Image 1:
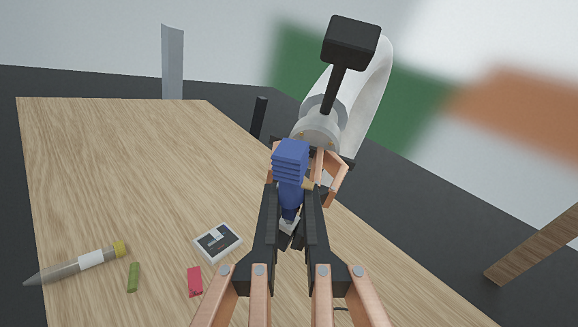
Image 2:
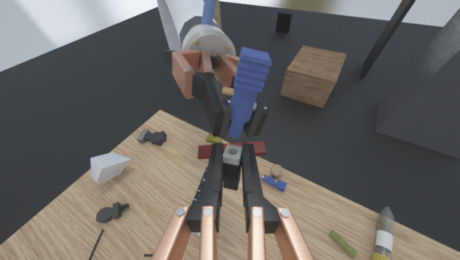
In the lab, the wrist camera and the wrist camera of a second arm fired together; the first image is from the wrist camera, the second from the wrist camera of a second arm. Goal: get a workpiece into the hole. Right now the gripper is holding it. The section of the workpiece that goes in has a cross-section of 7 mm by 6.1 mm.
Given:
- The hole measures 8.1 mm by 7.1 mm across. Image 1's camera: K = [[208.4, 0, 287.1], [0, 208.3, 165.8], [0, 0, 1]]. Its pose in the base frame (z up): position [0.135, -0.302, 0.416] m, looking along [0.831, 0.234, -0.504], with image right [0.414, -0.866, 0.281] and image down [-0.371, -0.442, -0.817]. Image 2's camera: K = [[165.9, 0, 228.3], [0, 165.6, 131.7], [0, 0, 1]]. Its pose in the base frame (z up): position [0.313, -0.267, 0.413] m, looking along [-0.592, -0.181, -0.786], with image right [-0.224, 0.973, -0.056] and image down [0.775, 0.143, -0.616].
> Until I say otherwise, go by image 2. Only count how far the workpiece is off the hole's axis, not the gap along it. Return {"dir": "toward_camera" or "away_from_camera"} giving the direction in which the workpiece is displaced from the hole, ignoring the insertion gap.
{"dir": "away_from_camera"}
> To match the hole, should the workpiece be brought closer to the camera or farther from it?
Closer
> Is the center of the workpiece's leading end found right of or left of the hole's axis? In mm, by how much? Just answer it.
Left, 1 mm
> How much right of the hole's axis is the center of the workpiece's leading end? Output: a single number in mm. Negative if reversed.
-1
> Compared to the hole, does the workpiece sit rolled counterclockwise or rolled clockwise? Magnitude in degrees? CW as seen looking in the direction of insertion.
Hard to tell from this view: somewhere between 0° and 28° counterclockwise. A closer look or another angle would help.
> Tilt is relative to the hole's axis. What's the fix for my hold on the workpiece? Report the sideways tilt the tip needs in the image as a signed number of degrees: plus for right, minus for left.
11°
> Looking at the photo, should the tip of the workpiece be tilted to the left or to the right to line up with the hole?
To the right.
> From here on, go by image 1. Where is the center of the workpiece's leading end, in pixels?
[291, 216]
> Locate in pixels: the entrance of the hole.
[289, 219]
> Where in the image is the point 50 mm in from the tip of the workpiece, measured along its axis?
[291, 159]
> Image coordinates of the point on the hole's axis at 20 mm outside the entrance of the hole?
[294, 205]
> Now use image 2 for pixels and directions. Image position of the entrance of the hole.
[232, 151]
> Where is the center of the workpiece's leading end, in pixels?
[232, 136]
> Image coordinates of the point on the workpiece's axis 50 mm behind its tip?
[251, 68]
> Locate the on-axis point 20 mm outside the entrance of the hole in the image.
[233, 129]
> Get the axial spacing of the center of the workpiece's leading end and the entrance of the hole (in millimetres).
11 mm
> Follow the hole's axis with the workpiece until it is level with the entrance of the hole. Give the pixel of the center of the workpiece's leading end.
[232, 147]
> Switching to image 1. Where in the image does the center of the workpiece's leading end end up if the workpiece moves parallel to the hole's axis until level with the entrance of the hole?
[288, 224]
